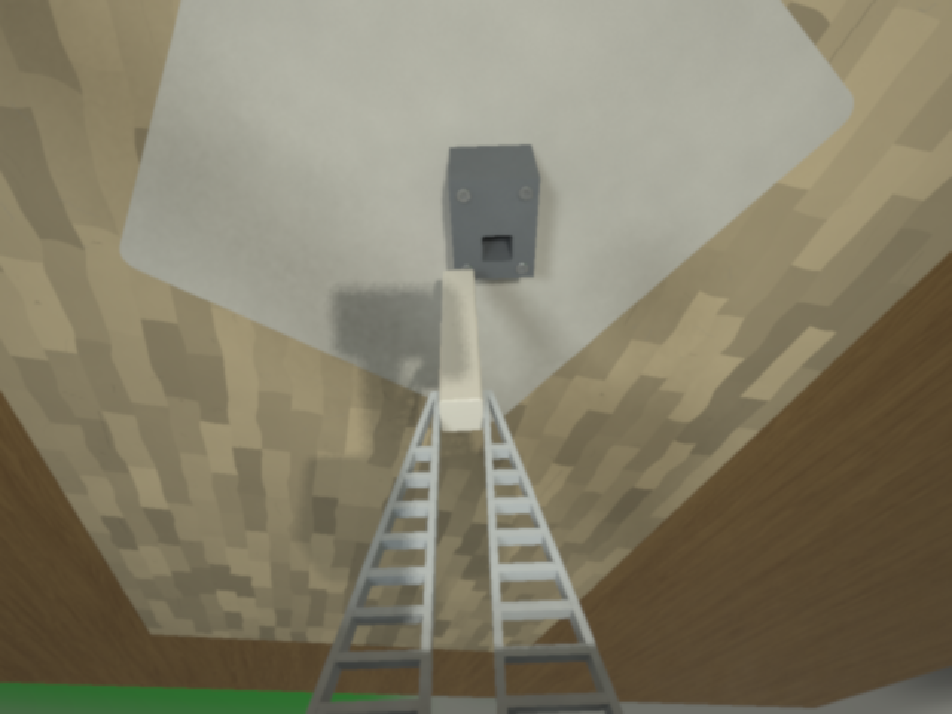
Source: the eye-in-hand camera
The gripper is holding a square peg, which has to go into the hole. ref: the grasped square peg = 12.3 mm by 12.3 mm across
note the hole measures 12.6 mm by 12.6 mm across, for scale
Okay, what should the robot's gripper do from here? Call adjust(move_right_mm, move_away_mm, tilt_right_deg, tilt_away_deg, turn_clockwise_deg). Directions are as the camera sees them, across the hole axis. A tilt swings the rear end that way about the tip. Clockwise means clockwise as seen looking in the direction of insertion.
adjust(16.5, -6.9, -1, 6, 0)

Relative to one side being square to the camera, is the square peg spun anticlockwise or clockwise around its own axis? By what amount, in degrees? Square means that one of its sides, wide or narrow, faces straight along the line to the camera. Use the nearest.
anticlockwise, 2°

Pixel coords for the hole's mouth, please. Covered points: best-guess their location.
(497, 248)

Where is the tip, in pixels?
(459, 283)

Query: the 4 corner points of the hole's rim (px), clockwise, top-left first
(482, 235), (512, 234), (512, 261), (482, 262)

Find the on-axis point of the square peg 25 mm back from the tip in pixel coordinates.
(459, 316)

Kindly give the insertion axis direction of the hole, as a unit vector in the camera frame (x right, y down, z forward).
[-0.02, -0.69, 0.72]

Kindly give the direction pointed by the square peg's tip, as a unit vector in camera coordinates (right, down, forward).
[-0.04, -0.61, 0.79]

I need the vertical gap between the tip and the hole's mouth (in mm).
14 mm

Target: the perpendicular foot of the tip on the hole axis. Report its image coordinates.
(499, 266)

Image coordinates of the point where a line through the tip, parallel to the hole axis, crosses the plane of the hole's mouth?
(459, 264)
